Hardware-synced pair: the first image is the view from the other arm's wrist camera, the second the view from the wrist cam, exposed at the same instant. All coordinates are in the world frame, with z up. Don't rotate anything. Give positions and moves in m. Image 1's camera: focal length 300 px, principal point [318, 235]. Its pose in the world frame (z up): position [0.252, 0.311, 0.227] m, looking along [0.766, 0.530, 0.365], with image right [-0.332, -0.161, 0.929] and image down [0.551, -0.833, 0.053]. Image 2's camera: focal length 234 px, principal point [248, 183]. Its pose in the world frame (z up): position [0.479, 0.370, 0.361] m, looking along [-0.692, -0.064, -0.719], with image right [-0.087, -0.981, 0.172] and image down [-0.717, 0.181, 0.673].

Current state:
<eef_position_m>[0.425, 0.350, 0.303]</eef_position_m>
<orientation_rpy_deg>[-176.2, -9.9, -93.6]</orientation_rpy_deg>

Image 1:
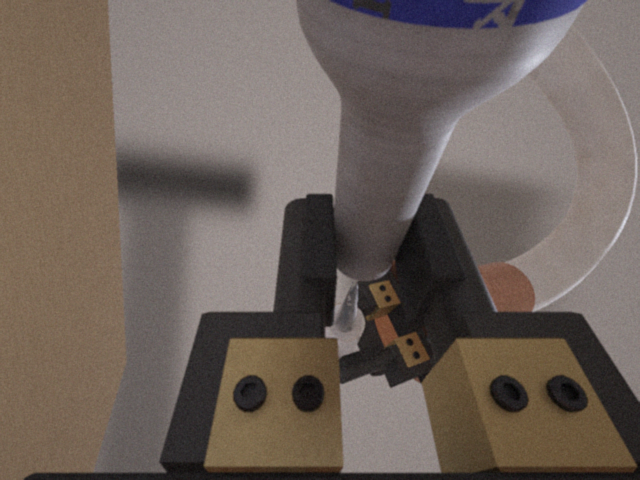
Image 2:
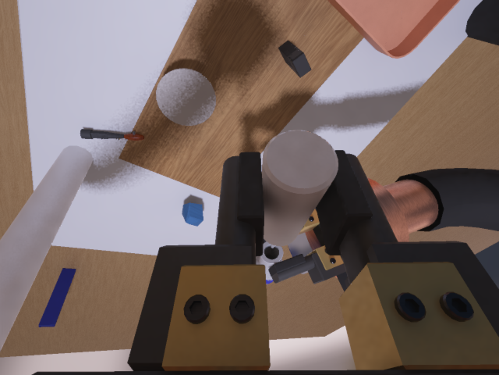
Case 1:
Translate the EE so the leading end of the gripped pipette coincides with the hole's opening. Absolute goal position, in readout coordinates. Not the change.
[0.401, 0.349, 0.294]
